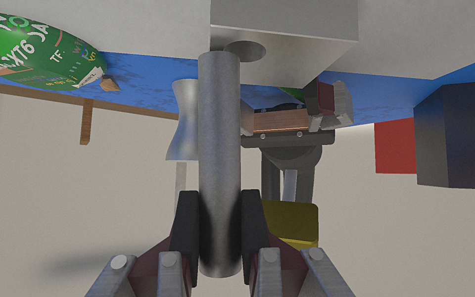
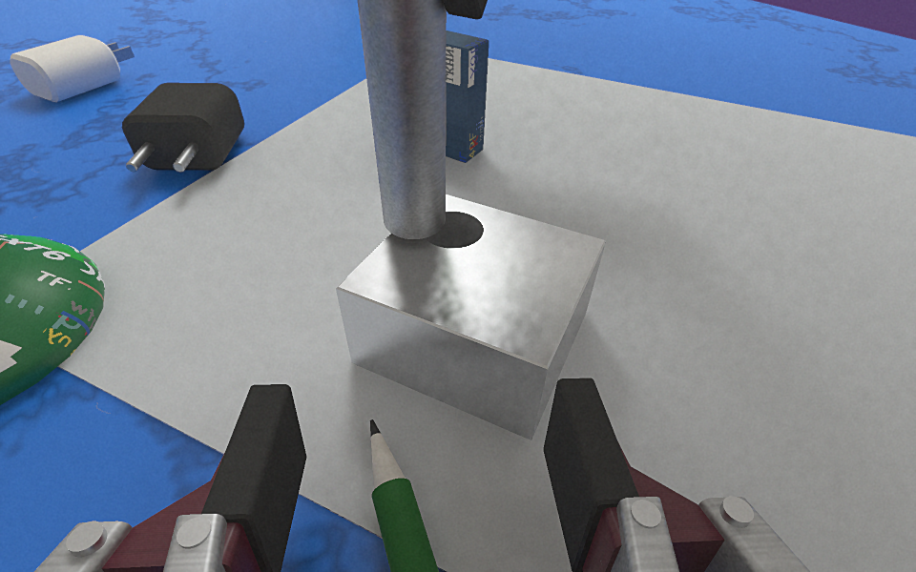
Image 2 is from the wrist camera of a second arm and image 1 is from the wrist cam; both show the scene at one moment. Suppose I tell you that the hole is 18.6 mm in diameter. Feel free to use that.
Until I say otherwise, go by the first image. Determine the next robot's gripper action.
Tilt the held object's rear end 2.1 degrees left and 4.5 degrees toward the camera, pivoting on its tip. Move the held object 1.1 cm right and 0.2 cm toward the camera. Then push it straight in.

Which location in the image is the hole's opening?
(244, 52)

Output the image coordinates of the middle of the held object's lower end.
(219, 59)

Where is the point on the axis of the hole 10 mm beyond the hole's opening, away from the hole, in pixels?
(244, 74)

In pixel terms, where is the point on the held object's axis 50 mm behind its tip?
(219, 173)

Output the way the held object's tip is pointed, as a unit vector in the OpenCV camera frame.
[-0.01, -1.00, 0.02]

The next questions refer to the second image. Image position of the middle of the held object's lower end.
(414, 218)

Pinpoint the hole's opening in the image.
(452, 229)

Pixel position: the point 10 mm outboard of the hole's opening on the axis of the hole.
(452, 200)

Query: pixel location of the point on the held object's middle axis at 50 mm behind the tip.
(404, 42)

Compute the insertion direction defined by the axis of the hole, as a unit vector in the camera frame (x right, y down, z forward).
[-0.02, 0.72, 0.69]

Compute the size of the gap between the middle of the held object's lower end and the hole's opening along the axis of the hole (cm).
0.3 cm

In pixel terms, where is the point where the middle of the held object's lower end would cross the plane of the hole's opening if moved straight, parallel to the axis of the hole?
(415, 225)

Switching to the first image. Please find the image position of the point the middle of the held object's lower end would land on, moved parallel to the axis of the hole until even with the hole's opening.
(219, 54)
